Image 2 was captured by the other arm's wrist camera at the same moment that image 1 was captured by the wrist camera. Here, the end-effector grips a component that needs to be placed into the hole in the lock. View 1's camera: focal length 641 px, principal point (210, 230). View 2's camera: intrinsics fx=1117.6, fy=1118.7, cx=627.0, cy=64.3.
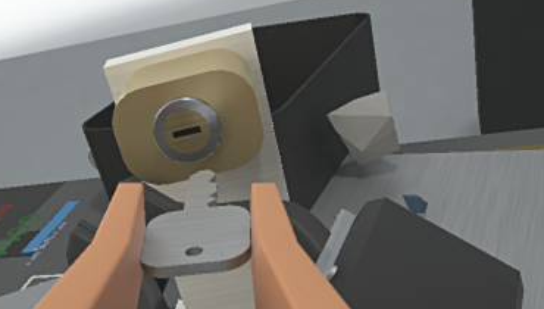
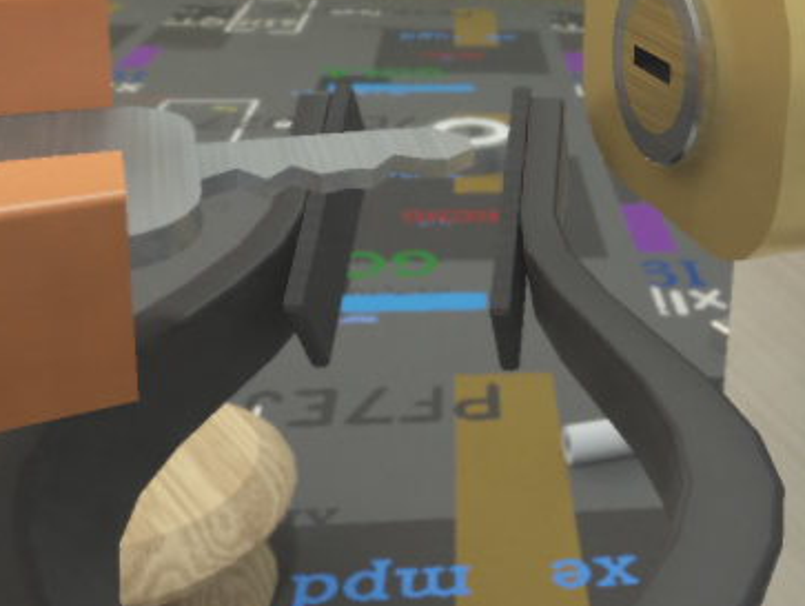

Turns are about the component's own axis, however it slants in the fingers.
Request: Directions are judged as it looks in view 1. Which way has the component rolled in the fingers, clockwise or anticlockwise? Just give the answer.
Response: anticlockwise
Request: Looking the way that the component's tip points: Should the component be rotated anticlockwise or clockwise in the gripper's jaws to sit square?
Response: clockwise
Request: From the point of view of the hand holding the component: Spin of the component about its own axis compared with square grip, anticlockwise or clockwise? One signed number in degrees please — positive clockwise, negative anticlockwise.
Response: -9
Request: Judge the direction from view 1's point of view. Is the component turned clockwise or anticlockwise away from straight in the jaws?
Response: anticlockwise
